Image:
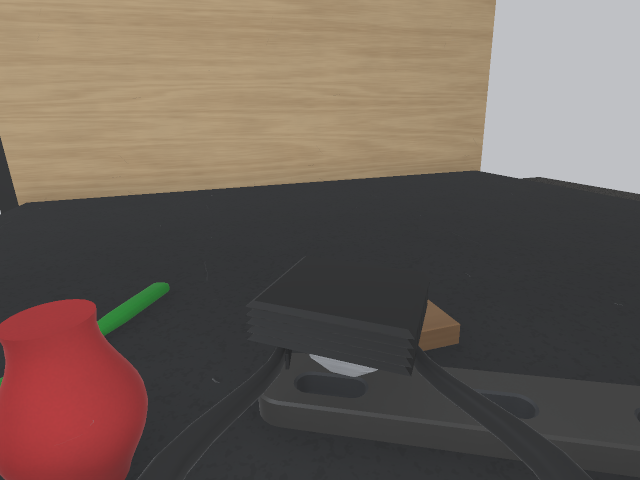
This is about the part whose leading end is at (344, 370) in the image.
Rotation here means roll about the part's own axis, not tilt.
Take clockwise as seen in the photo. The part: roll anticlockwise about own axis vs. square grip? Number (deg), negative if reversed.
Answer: -20

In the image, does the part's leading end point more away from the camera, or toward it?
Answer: away

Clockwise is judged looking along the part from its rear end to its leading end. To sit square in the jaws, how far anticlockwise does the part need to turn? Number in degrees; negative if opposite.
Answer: 20

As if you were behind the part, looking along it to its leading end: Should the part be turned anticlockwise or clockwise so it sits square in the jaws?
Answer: anticlockwise

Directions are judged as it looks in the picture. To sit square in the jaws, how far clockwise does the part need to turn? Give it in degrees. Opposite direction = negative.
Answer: -20
